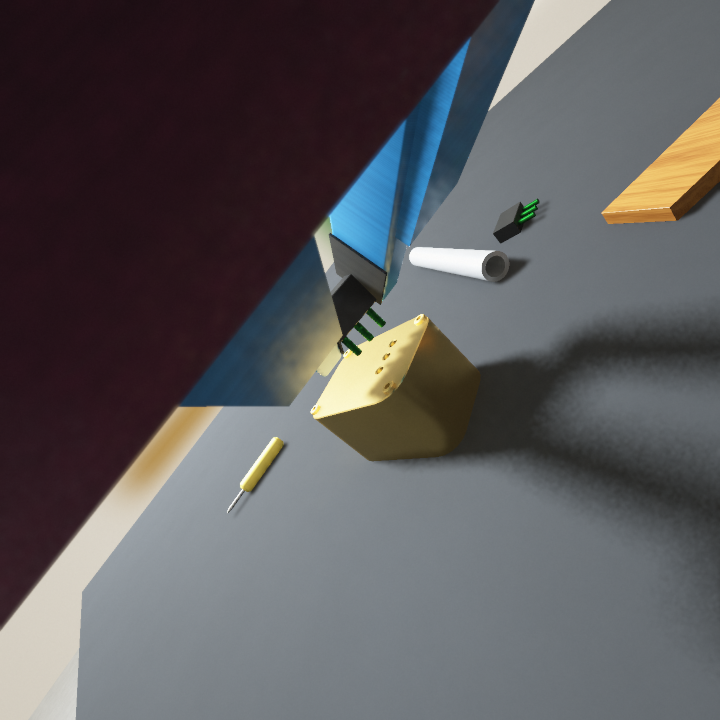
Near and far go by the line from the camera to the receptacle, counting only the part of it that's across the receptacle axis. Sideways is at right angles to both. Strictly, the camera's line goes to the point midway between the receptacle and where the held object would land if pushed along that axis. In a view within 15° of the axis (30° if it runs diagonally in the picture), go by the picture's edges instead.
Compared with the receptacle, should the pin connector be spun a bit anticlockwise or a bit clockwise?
anticlockwise
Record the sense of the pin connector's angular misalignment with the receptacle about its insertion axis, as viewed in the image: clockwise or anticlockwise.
clockwise
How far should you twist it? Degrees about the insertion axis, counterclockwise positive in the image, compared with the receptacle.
+29
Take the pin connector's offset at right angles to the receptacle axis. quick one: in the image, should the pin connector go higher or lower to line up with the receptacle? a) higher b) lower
b
